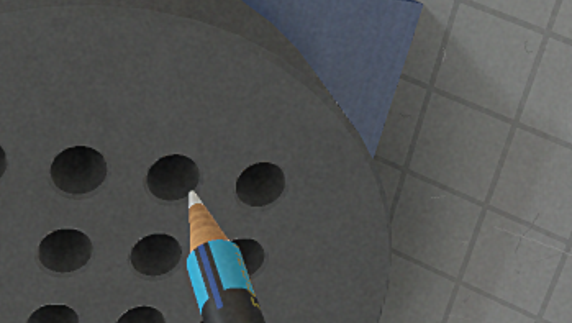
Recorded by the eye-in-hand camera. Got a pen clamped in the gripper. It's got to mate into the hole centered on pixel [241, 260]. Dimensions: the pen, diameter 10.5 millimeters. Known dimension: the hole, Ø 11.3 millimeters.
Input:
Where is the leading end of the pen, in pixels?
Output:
[192, 192]
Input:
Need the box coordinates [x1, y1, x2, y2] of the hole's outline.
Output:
[217, 240, 265, 281]
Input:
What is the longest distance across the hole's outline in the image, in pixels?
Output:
50
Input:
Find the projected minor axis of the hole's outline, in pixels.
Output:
39
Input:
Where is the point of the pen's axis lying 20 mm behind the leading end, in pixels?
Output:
[215, 263]
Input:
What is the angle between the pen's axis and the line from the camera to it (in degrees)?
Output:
44
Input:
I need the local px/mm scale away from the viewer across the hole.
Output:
3.5
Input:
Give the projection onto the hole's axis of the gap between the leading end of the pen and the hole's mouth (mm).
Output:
10
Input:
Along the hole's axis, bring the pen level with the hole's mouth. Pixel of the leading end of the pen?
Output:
[180, 167]
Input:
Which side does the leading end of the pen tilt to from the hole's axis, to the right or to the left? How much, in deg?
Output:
4 degrees right
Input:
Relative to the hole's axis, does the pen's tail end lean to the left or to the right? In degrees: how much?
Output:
4 degrees left
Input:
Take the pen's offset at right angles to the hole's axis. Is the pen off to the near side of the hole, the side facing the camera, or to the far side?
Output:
near
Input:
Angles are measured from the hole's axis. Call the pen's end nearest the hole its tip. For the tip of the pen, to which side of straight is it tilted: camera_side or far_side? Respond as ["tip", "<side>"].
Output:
["tip", "camera_side"]
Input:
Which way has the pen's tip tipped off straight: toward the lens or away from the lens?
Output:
Toward the lens, by 10°.
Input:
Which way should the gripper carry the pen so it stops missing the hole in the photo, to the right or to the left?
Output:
It should carry it to the right.
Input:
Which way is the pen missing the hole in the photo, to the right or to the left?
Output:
It's missing it to the left.
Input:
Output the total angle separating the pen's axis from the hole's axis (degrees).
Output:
11
